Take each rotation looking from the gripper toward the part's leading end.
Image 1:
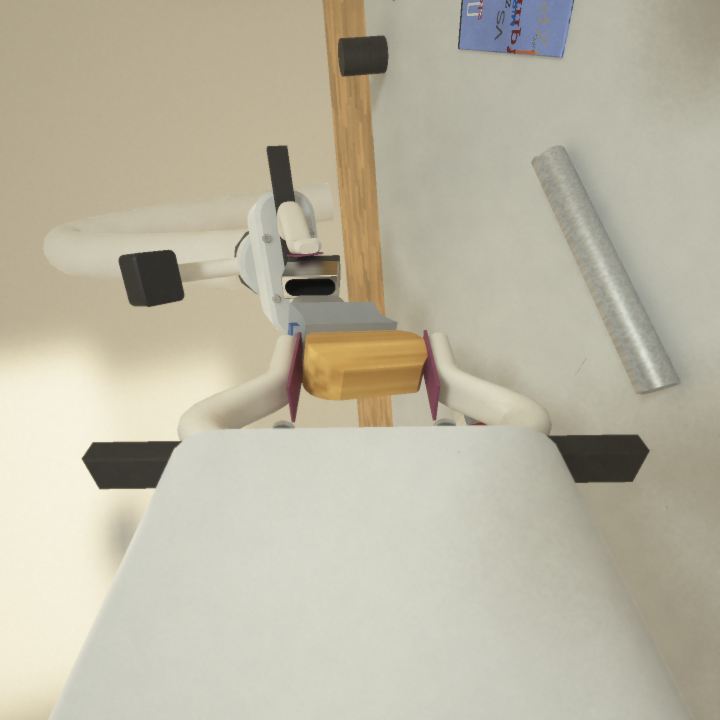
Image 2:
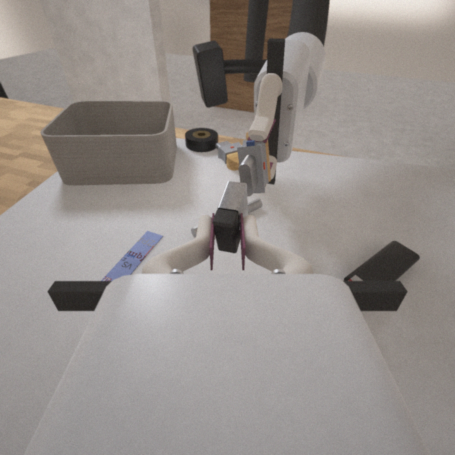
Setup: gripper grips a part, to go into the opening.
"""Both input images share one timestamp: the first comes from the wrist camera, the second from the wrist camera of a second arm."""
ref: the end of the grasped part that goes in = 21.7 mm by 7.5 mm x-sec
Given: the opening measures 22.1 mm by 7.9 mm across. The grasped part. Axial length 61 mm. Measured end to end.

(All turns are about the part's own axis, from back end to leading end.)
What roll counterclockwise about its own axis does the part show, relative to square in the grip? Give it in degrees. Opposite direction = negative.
-10
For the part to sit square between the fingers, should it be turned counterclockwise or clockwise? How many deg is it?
10 deg counterclockwise
